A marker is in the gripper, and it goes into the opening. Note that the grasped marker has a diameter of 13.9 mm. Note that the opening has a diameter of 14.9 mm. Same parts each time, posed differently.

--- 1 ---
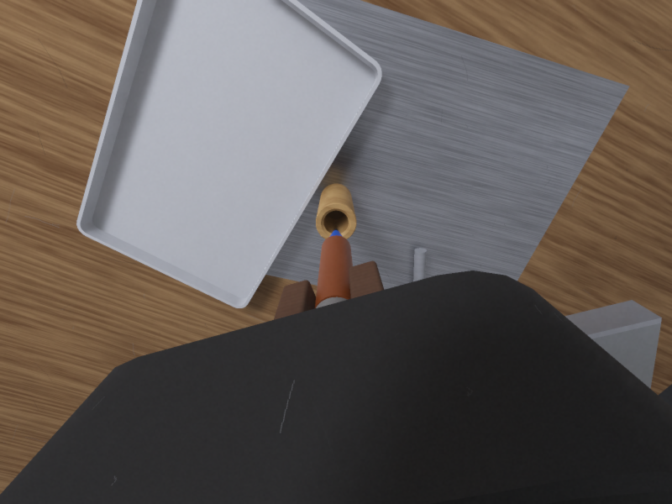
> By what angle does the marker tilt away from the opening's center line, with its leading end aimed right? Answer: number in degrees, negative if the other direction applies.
0
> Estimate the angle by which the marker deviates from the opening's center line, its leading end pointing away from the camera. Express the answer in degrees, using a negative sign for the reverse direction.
0
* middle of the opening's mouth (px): (336, 223)

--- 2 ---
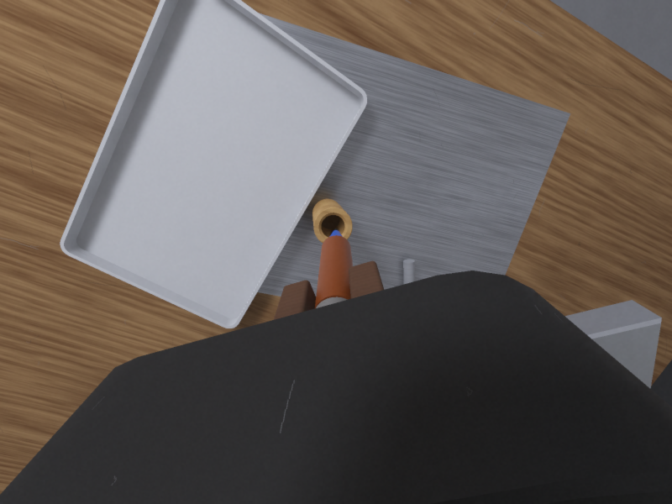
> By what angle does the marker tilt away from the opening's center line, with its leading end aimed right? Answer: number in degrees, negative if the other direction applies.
5
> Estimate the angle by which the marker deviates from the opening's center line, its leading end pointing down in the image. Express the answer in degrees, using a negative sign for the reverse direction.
-9
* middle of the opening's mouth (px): (333, 227)

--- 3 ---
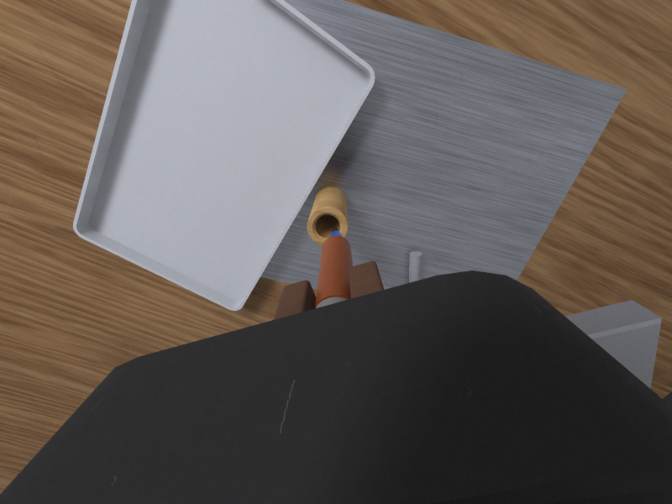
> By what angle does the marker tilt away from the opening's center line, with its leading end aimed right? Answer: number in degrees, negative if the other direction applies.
-1
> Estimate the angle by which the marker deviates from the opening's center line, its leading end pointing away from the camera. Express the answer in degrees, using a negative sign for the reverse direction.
0
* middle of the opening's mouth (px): (327, 227)

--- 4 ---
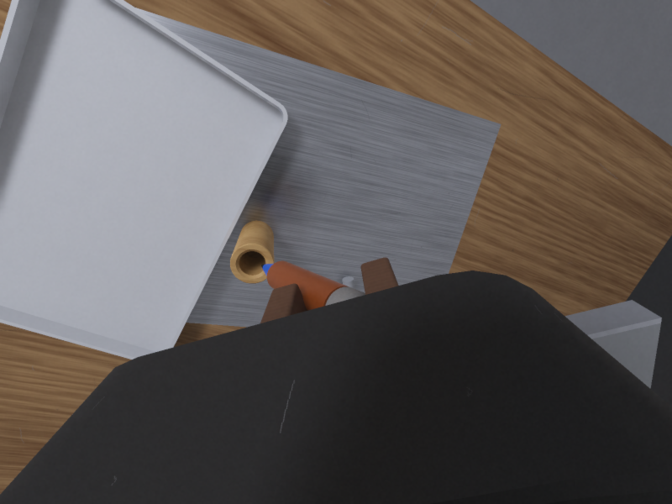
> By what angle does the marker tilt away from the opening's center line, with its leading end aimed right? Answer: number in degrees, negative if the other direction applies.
-18
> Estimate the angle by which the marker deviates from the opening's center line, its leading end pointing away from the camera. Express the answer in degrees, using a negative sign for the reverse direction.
13
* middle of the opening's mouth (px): (252, 264)

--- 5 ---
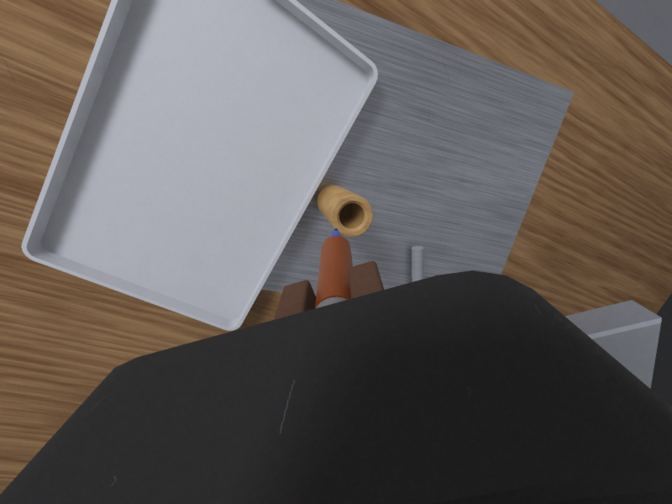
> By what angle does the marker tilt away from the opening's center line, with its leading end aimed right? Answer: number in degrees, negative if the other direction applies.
11
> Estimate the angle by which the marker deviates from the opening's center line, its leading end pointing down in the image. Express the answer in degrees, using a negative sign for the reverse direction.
-6
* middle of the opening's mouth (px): (352, 216)
